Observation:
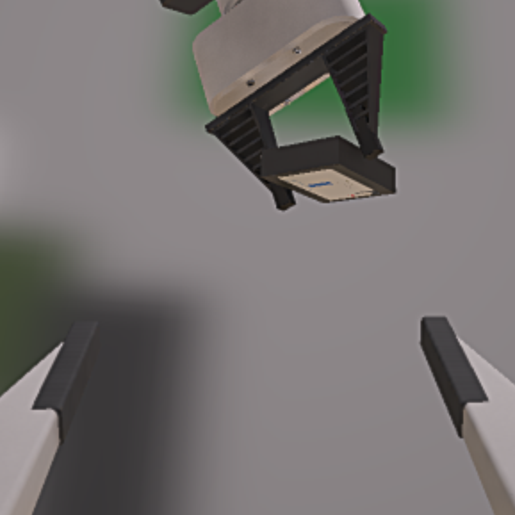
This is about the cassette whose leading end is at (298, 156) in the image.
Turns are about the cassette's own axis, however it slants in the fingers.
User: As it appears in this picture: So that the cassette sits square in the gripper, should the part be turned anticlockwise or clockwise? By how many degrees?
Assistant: anticlockwise, 21°
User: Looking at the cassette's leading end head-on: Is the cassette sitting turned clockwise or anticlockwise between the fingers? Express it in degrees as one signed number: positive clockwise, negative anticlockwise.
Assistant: 21
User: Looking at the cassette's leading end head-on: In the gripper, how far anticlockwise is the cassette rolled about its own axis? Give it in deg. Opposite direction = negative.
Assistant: -21
